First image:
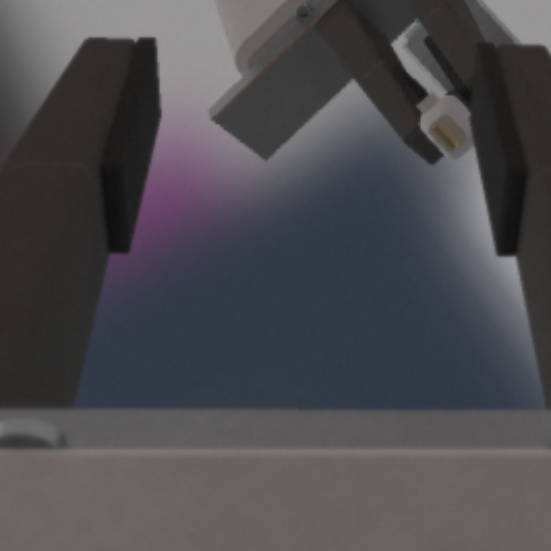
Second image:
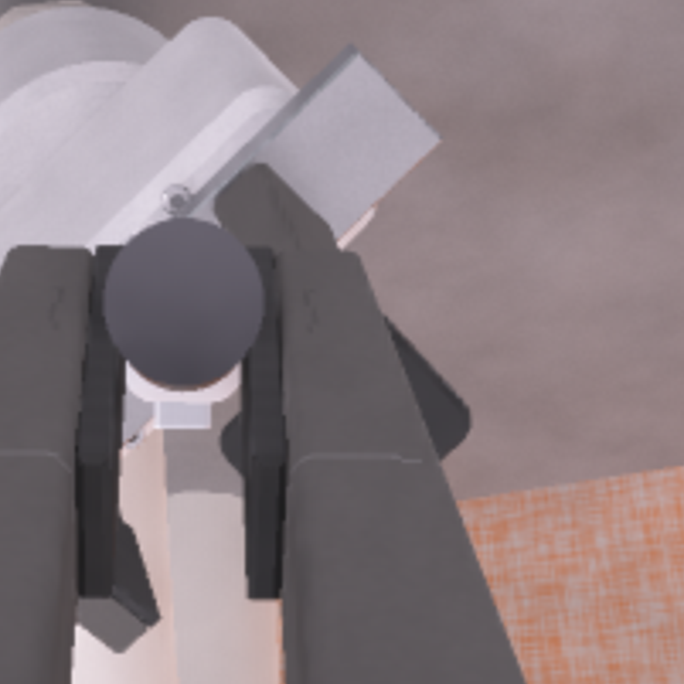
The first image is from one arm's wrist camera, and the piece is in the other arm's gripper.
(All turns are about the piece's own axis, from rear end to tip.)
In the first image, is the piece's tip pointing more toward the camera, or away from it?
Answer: toward
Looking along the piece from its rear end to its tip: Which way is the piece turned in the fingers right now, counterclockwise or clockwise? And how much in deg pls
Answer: 0°
